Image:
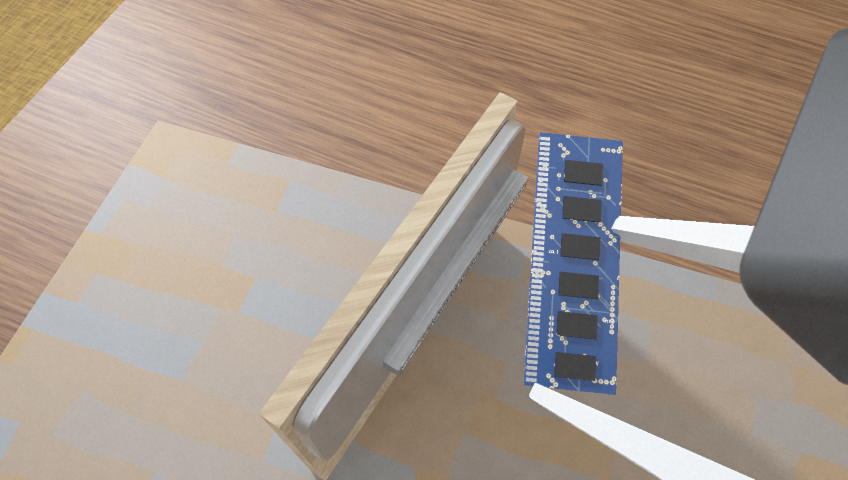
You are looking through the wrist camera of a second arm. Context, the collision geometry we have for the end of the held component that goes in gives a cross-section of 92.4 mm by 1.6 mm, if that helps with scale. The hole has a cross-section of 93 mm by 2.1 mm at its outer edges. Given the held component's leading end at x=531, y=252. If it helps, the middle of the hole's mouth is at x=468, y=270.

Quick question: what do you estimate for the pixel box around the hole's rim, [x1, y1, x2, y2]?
[405, 187, 523, 365]
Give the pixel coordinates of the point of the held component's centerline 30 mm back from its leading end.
x=615, y=261
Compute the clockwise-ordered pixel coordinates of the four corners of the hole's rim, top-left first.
x=523, y=187, x=522, y=190, x=405, y=365, x=405, y=363
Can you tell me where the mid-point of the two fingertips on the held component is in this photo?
x=578, y=308
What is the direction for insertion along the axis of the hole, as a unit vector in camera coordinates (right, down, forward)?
[-0.84, -0.47, 0.26]
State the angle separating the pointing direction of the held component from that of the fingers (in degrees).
47 degrees
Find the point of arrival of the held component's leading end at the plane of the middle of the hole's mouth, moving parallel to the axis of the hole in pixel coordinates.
x=482, y=226
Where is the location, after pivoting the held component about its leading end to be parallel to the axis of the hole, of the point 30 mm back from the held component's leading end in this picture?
x=609, y=294
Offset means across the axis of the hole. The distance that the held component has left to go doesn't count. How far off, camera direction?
16.5 mm too close to the camera.
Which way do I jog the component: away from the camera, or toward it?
away
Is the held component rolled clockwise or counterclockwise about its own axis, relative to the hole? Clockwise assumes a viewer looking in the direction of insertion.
Counterclockwise
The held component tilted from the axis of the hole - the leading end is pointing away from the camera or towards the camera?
Towards
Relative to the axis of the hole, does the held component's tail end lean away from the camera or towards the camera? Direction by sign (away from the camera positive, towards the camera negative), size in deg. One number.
16
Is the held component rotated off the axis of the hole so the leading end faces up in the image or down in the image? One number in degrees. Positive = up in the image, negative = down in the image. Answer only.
-23
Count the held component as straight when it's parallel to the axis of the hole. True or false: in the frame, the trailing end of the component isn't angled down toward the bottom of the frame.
True
